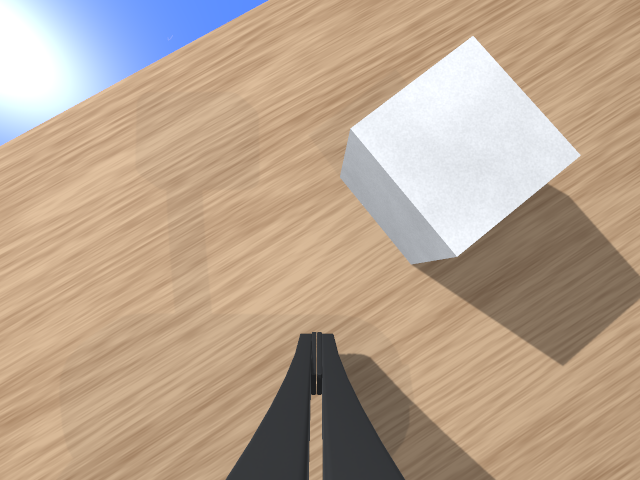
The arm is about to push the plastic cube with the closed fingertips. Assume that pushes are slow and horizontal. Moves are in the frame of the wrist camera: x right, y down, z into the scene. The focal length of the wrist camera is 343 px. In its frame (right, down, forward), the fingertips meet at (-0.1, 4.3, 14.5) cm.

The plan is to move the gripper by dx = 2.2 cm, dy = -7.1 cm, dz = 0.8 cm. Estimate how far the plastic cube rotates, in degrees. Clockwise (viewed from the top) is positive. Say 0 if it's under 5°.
13

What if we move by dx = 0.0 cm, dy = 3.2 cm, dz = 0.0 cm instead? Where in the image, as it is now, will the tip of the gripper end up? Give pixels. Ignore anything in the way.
(316, 417)

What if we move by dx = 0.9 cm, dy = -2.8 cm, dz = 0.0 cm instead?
(337, 275)

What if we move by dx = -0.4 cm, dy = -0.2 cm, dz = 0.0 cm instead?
(306, 335)
